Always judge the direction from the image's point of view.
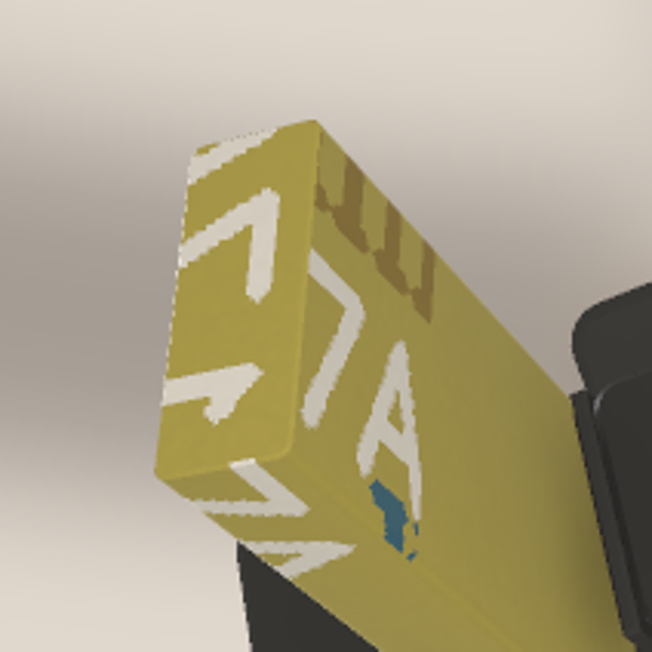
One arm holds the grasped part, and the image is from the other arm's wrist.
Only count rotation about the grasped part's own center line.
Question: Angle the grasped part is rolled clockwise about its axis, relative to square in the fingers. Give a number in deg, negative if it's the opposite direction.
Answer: 11
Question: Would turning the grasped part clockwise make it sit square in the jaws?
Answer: no
